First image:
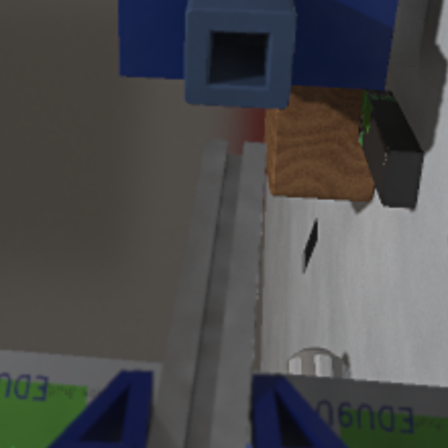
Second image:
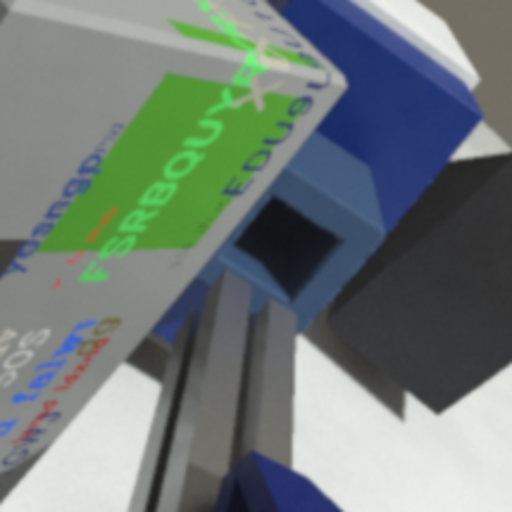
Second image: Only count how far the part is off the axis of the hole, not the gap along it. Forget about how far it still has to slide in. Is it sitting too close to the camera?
Yes

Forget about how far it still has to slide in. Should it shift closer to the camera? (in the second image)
No

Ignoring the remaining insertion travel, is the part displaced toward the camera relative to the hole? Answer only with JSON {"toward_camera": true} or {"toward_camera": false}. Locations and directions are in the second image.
{"toward_camera": true}

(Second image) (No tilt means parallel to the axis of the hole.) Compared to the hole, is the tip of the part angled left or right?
Right.

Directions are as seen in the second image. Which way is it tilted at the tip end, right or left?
right

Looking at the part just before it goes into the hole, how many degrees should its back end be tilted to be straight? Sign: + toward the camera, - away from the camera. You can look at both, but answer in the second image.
-6°

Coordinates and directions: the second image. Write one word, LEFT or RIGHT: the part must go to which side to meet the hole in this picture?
RIGHT
